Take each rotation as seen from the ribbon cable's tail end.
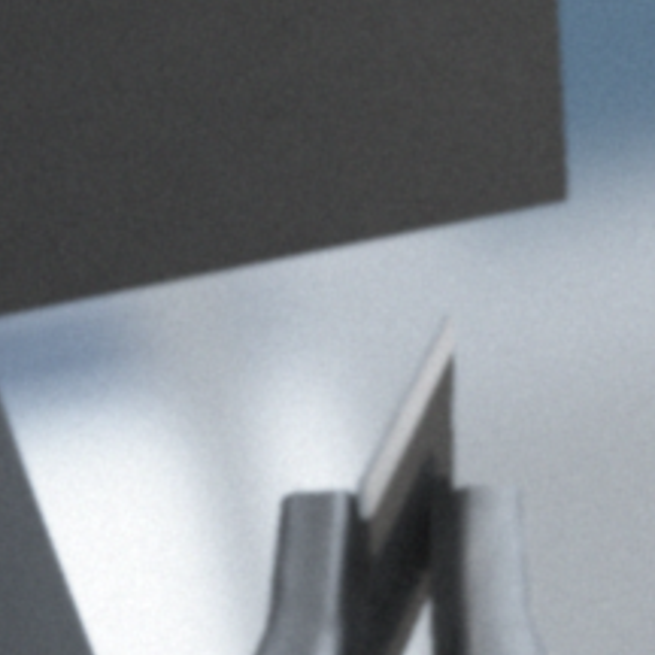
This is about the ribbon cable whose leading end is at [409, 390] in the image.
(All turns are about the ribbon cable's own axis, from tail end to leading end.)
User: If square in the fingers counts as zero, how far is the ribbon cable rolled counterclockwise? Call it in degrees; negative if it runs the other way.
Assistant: +17
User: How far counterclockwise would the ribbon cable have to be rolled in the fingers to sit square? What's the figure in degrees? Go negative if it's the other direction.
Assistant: -17
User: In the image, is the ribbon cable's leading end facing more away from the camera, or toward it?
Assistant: toward
